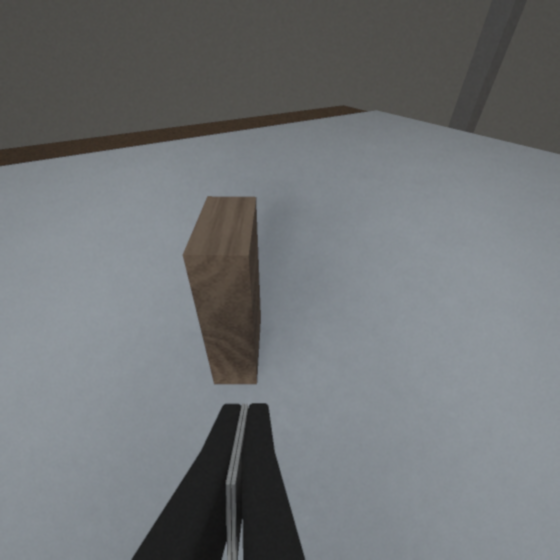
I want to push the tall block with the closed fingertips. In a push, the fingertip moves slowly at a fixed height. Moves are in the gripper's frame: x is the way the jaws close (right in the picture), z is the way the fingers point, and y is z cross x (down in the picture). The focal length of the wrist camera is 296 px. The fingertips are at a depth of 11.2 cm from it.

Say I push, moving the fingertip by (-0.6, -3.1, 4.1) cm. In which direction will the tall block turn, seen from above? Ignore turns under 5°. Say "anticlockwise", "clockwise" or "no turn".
no turn

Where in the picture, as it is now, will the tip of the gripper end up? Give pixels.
(240, 327)

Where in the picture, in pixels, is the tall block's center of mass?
(233, 296)

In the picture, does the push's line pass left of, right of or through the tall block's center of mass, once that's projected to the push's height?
Through it
